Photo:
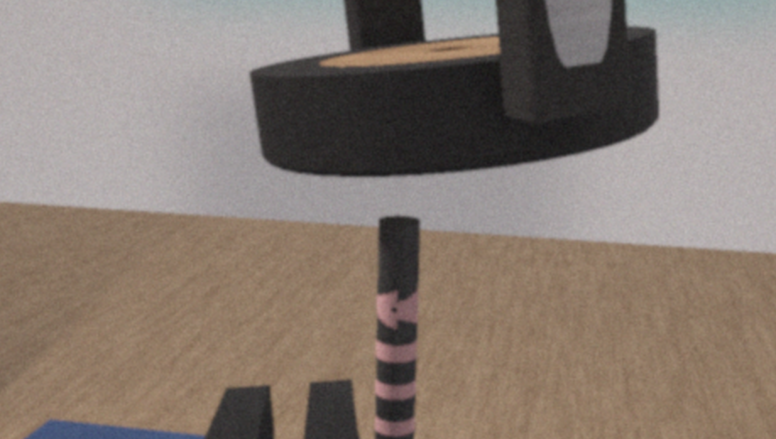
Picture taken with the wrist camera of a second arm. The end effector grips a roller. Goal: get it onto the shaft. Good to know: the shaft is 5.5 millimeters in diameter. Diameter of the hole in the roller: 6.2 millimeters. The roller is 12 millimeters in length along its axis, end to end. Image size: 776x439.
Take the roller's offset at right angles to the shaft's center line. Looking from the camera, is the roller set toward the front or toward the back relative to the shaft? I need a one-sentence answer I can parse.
It is set toward the back.
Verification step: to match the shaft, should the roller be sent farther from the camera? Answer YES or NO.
NO
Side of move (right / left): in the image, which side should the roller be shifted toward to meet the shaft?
Left
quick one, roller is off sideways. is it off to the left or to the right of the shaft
to the right
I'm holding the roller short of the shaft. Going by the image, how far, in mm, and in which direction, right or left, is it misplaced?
7.5 mm, right
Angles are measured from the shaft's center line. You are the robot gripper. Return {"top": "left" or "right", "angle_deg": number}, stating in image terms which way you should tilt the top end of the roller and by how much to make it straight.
{"top": "right", "angle_deg": 8}
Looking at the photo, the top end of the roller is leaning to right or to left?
left
